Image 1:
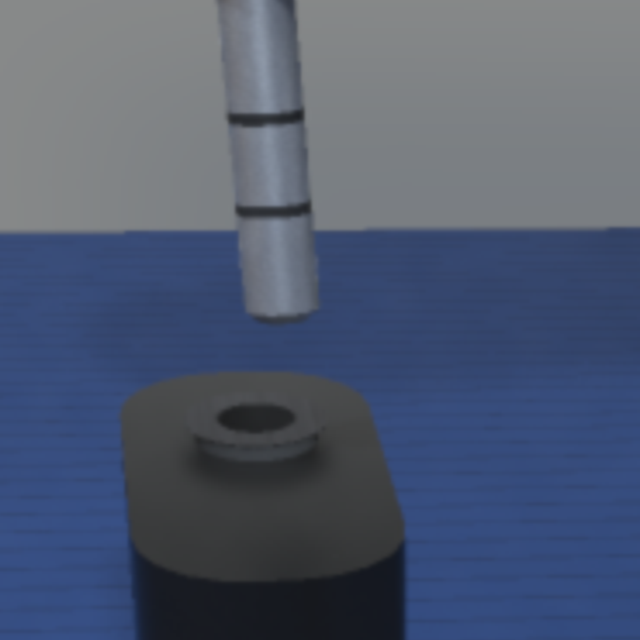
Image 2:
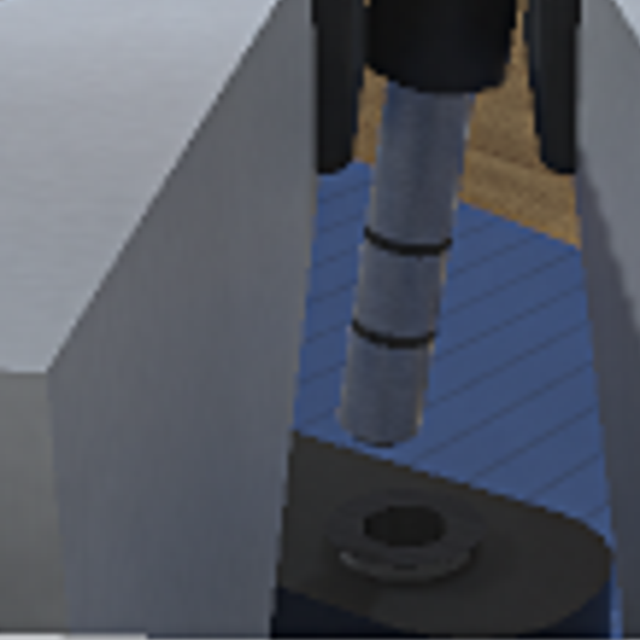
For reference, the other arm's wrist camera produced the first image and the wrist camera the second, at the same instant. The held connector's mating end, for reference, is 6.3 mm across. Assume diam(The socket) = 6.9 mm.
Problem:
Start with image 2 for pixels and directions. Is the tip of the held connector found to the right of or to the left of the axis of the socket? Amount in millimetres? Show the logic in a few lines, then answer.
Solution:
Leading end at (377, 432), socket at (405, 526)
Gap along the axis ≈ 9.3 mm
Pushed straight in, it lands at (379, 537)
Its miss has a component of 27.0 px to the left
Scale that way ≈ 12.81 px/mm
Offset = 27.0 / 12.81 = 2.1 mm
Answer: Left, 2.1 mm

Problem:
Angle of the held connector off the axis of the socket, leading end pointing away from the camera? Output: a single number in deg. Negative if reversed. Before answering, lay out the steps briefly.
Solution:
If it were straight, the held connector would be seen about 64° from end-on
It's seen about 61° from end-on
Its tail end leans 64 - 61 = 3° nearer to the camera, so its leading end points further from the camera
Answer: 3

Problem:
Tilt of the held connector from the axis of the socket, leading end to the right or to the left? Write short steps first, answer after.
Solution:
Leading end at (377, 432)
30 mm back along its center line: (434, 67)
If it were straight, that would be at (373, 57)
The difference has a component of 60.8 px to the right
At about 14.09 px/mm, that's 60.8 / 14.09 = 4.3 mm
Its tail end leans asin(4.3 / 30) = 8° that way, so its leading end points to the left
Answer: Left

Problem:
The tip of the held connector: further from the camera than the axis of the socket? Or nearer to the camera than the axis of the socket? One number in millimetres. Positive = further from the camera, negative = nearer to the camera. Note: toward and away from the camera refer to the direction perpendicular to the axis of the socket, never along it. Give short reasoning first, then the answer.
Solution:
Image 2: leading end at (377, 432), socket at (405, 526)
Image 1: leading end at (283, 319), socket at (255, 418)
Let g be the gap along the axis, d the offset away from image 2's camera, and s the offset to the right in image 2
s ≈ -2.1 mm
In image 2 it looks 7.3 mm out along the axis: 0.87 g + 0.48 d = 7.3
In image 1 it looks 2.7 mm across the axis (right is positive): -0.78 d - 0.63 s = 2.7
Solving: g = 9.4 mm, d = -1.8 mm
Answer: -1.8
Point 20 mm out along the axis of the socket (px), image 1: (247, 193)
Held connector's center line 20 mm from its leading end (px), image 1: (262, 77)
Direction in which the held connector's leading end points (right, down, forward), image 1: [0.03, 0.91, 0.41]
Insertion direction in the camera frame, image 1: [-0.04, 0.85, 0.53]
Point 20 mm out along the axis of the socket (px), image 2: (404, 295)
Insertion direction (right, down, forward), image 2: [0.00, 0.97, 0.24]
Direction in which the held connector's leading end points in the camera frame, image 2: [-0.15, 0.95, 0.28]
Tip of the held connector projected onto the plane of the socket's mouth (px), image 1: (286, 420)

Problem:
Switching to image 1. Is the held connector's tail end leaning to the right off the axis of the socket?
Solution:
No

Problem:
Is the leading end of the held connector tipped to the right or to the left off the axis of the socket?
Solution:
Right
